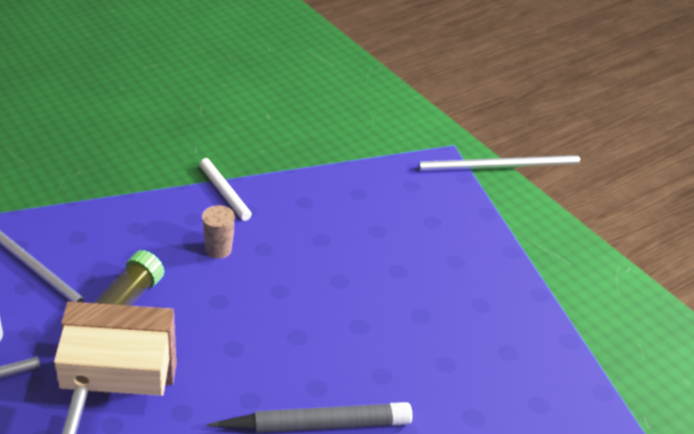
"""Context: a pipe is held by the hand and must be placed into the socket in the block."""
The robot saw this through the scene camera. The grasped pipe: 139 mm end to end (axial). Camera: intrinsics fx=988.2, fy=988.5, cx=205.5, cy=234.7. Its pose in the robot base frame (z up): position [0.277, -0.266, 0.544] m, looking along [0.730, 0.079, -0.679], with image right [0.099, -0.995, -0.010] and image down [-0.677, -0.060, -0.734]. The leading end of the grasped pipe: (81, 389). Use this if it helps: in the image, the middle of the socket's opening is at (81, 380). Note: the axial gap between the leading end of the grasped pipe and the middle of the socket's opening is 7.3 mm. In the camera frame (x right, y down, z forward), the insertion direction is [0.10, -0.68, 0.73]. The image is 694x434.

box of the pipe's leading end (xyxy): [74, 385, 87, 394]
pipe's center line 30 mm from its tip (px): (71, 426)
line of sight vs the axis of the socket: 53 degrees
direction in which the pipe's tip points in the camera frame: [0.12, -0.64, 0.76]
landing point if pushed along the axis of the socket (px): (83, 380)
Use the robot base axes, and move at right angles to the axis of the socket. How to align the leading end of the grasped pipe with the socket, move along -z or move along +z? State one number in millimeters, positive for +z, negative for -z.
0
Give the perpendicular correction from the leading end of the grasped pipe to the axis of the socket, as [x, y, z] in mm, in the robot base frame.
[0.0, 1.1, 0.1]
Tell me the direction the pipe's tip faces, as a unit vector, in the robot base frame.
[1.00, -0.02, -0.05]
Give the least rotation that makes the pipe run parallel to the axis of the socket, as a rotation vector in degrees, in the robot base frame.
[0, -3, 1]
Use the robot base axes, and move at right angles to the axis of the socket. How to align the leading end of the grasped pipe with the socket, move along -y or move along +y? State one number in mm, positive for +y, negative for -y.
+1
